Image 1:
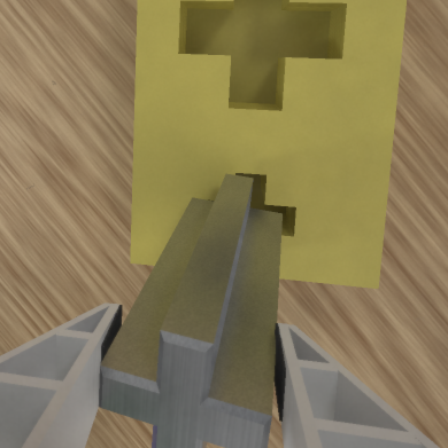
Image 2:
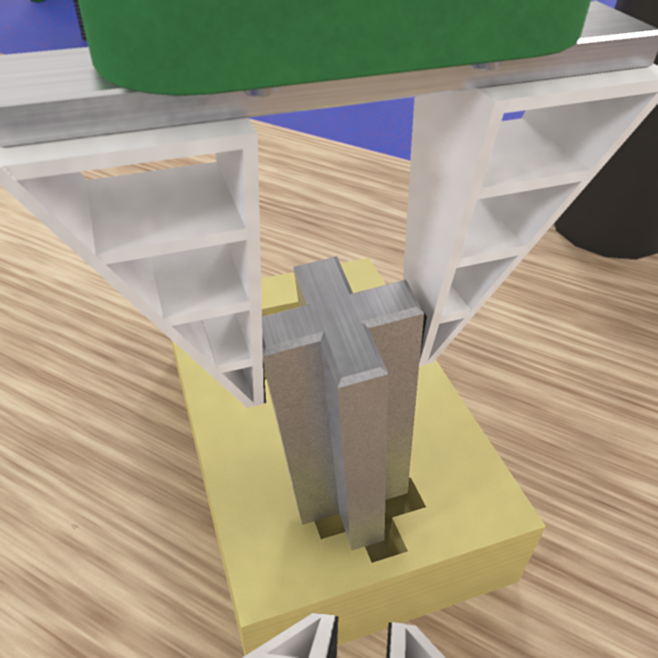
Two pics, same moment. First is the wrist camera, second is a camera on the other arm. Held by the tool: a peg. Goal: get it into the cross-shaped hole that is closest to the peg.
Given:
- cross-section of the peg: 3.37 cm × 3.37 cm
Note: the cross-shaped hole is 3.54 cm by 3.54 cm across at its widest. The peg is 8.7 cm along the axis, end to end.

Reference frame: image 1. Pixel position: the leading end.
[235, 216]
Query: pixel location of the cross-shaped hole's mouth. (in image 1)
[248, 217]
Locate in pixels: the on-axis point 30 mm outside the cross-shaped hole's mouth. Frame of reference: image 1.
[252, 250]
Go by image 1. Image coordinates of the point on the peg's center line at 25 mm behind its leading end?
[225, 249]
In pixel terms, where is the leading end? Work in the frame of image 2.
[350, 495]
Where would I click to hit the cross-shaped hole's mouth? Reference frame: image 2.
[367, 506]
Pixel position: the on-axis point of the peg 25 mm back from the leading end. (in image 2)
[347, 457]
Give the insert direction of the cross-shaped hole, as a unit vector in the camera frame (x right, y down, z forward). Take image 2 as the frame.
[-0.02, 0.74, 0.68]
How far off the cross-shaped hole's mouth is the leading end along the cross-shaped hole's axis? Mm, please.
5.7 mm
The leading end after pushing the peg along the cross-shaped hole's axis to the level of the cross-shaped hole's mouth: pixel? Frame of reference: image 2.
[349, 505]
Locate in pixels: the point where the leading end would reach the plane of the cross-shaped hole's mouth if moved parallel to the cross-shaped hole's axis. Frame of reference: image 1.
[235, 211]
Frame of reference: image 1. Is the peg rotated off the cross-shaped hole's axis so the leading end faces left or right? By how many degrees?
8° right
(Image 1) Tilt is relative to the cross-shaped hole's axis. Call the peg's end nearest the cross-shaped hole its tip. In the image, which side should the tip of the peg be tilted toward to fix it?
Left
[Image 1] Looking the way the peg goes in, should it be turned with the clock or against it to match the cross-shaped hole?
Against it
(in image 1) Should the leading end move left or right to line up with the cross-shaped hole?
right
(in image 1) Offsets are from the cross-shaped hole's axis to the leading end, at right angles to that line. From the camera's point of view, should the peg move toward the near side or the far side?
Toward the far side.
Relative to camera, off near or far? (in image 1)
Near
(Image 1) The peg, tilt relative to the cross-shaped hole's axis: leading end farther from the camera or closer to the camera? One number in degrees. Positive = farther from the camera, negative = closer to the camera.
-5
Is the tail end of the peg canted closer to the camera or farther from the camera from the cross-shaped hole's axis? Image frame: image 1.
farther
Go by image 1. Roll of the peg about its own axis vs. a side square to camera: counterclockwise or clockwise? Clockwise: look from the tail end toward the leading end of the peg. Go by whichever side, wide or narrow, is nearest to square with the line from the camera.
counterclockwise
